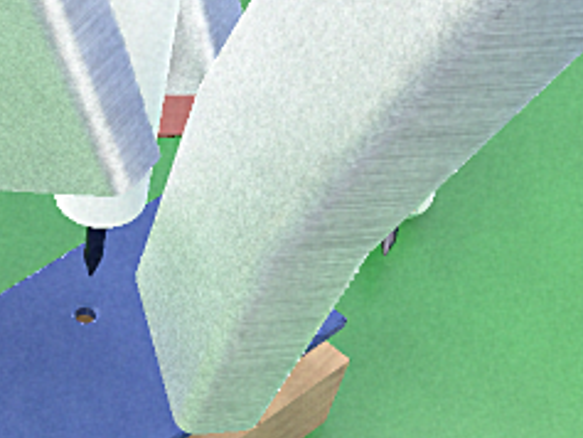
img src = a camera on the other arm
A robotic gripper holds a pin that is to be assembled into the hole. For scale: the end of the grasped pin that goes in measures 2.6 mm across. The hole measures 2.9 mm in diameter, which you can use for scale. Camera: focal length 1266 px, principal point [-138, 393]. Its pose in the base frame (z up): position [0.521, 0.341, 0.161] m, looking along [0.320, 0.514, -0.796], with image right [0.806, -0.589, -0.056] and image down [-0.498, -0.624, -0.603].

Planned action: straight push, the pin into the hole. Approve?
Yes. It's lined up and straight, so guide it straight in.

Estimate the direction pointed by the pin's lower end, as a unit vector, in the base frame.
[0.00, 0.00, -1.00]
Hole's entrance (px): [85, 312]
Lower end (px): [90, 275]
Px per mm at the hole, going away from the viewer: 5.4
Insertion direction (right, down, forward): [0.06, 0.60, 0.80]
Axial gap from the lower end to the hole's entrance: 7.6 mm
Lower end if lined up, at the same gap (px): [90, 275]
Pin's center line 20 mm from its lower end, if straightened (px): [104, 165]
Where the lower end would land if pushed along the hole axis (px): [85, 312]
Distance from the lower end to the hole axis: 0.1 mm
